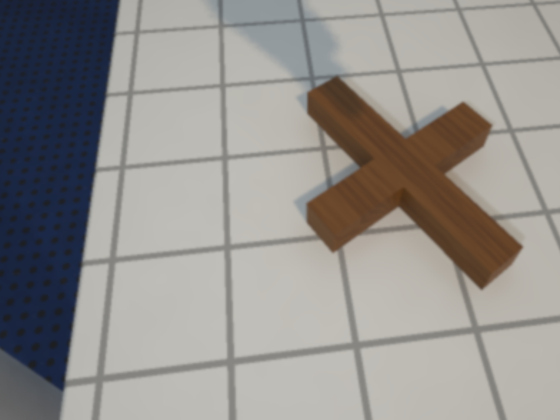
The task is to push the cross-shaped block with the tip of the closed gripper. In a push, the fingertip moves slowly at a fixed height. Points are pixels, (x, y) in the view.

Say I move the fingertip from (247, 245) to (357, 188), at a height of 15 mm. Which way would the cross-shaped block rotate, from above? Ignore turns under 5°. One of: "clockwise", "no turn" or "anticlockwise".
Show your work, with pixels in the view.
In the view, it goes mostly right.
The center of mass is at (402, 172). Projected to the push's height, it's at (403, 167).
The push's line passes through the center of mass.
Pushing right, through the center of mass, slides it with almost no turn.
Answer: no turn
